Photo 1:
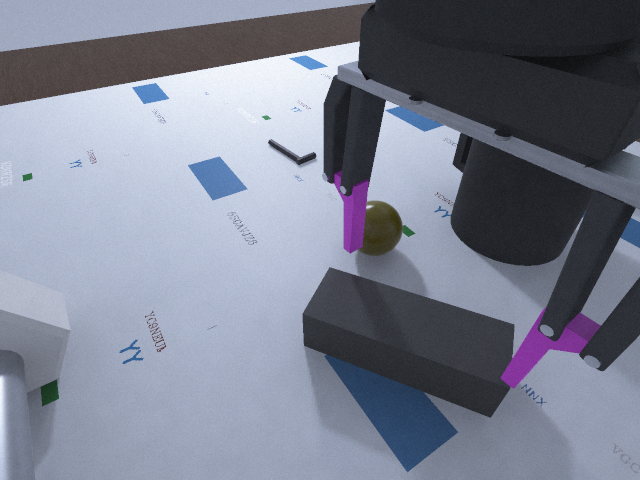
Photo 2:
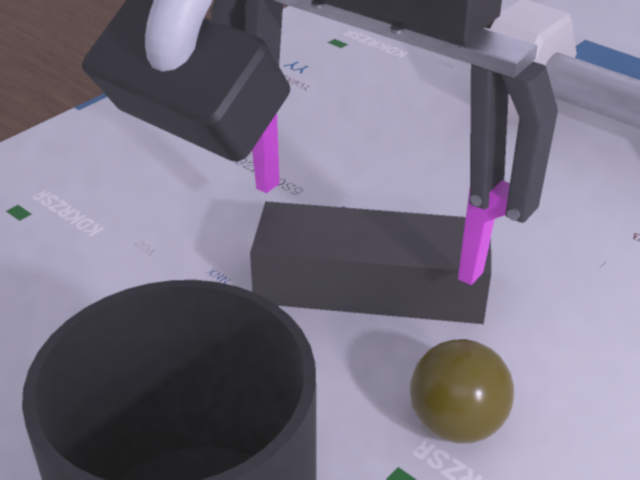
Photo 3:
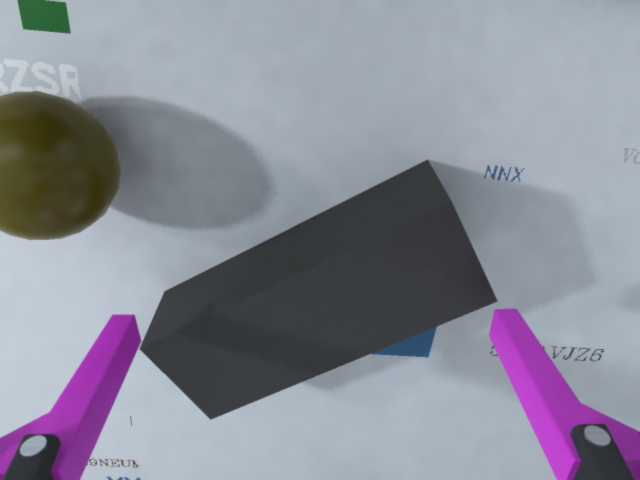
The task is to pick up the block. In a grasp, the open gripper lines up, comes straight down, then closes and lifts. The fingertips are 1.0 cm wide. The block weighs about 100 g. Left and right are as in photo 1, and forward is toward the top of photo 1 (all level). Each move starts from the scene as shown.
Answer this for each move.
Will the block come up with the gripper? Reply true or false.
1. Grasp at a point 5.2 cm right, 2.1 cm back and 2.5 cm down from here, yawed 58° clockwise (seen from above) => false
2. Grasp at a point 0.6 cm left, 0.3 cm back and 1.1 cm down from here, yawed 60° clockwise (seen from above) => true
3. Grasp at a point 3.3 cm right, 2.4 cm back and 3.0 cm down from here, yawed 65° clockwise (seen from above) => true
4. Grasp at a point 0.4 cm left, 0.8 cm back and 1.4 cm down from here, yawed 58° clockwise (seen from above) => true
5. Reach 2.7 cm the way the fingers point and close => false
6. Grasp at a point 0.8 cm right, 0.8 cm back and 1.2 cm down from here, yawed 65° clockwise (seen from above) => true
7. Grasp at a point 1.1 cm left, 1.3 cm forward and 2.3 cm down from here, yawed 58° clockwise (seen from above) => true
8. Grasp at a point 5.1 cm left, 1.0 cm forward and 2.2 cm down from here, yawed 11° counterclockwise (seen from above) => false
